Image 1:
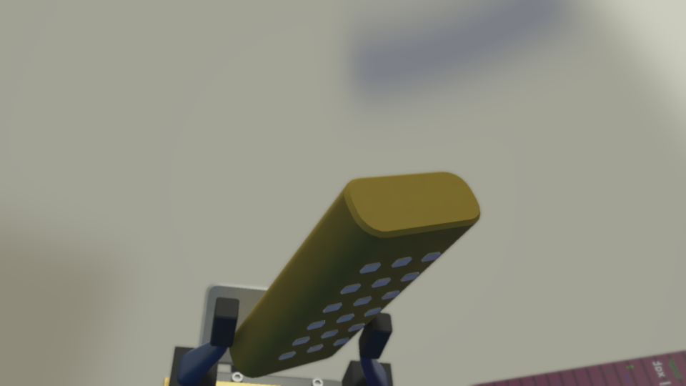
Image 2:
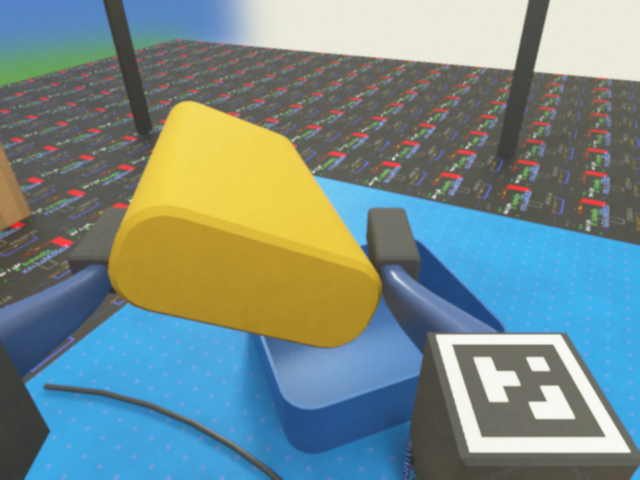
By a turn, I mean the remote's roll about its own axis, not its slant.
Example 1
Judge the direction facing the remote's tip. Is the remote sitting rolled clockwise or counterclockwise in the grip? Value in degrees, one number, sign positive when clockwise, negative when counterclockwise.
-23.5
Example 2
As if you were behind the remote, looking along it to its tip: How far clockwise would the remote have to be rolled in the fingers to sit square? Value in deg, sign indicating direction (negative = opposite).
-23.5
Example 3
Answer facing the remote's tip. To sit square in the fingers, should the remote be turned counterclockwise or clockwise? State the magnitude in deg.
Clockwise, 23.5°
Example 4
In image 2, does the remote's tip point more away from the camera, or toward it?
Away
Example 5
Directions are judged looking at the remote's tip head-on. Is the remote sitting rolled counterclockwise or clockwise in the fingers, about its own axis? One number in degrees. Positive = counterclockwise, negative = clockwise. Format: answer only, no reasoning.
23.5
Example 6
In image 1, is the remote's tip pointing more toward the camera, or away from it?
Toward
